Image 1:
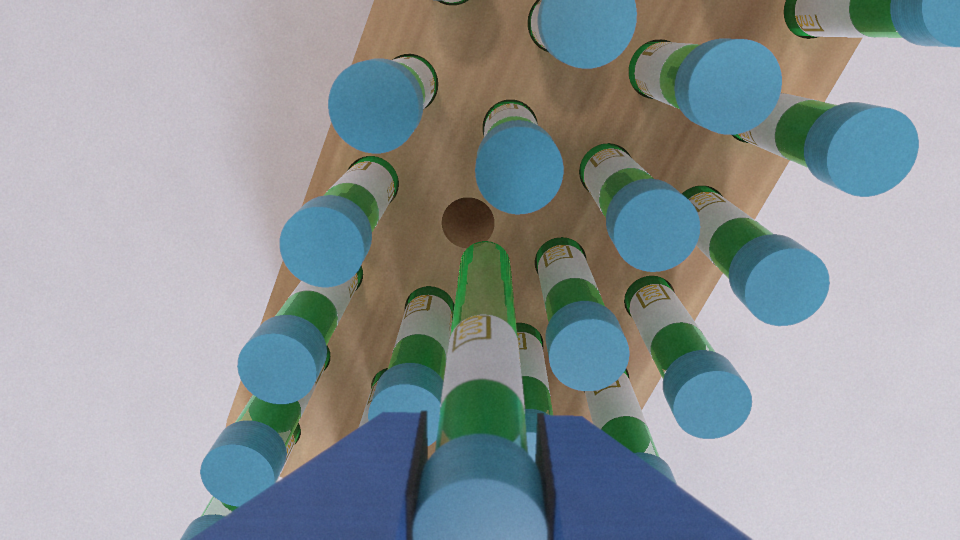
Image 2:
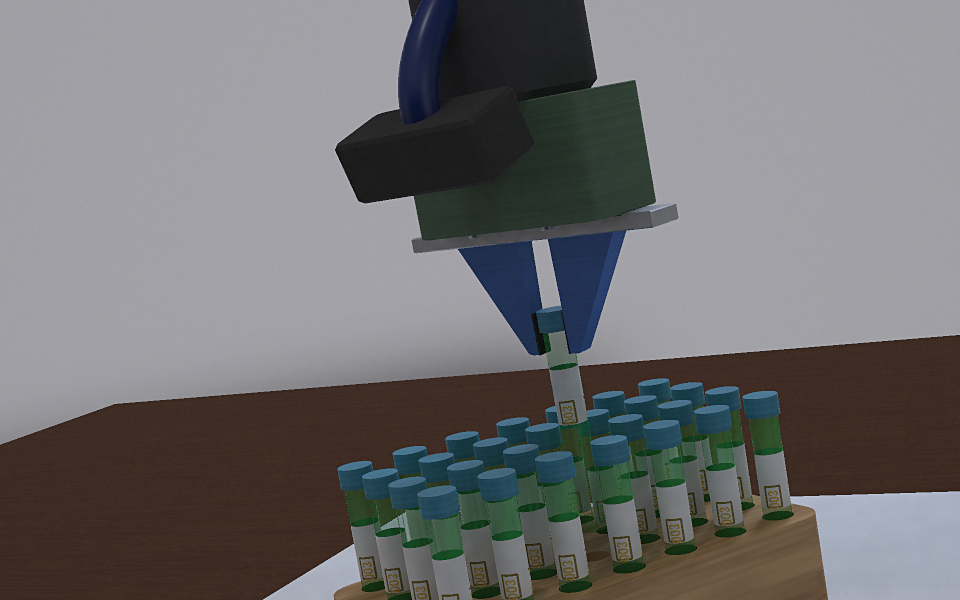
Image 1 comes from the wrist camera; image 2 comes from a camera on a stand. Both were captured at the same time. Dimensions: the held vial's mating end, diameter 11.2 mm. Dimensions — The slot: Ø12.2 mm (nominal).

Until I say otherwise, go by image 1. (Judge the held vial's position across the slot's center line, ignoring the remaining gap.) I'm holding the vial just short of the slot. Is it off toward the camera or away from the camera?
It's off away from the camera.
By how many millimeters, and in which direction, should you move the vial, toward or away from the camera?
7 mm toward the camera
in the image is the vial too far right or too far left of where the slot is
too far right
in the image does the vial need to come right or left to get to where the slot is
left
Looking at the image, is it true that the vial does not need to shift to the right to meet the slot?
Yes
